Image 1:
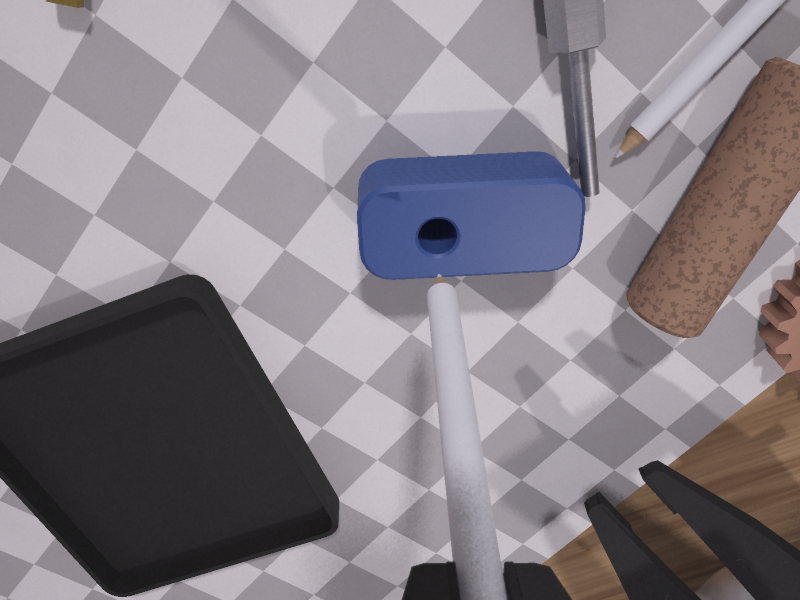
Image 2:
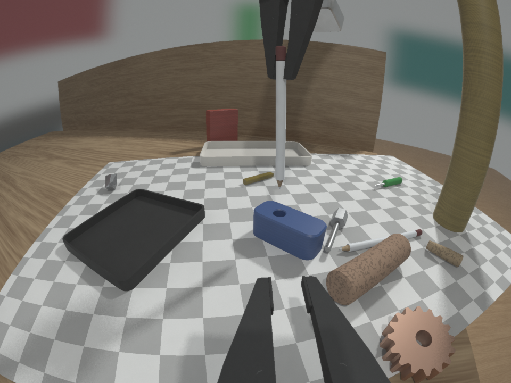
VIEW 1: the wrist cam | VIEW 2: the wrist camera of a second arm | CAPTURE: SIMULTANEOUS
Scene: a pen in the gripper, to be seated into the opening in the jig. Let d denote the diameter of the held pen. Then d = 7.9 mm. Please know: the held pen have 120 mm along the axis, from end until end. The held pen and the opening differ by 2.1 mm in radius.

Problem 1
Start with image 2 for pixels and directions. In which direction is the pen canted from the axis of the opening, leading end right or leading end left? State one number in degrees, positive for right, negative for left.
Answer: +3
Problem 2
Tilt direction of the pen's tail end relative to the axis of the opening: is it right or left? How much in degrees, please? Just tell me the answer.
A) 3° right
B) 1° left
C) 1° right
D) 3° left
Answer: D
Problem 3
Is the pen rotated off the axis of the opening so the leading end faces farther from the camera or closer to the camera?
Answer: farther
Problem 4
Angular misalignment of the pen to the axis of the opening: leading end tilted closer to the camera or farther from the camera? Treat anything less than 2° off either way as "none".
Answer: farther
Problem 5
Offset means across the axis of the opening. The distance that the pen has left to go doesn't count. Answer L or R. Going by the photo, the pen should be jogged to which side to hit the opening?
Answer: R
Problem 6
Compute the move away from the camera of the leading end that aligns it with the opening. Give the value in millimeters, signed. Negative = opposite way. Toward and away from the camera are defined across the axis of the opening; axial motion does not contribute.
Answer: -1
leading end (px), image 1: (439, 275)
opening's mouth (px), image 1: (437, 237)
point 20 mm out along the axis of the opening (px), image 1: (444, 267)
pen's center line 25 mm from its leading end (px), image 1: (446, 328)
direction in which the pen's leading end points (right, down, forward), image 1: [-0.02, -0.55, 0.84]
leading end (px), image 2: (279, 188)
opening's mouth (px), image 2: (279, 212)
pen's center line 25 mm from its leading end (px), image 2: (280, 162)
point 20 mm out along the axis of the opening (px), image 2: (281, 193)
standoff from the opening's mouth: 24 mm
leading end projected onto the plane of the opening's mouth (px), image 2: (277, 212)
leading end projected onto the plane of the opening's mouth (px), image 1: (432, 238)
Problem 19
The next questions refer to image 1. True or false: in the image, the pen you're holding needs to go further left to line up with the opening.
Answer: False
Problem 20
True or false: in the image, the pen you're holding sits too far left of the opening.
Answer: True
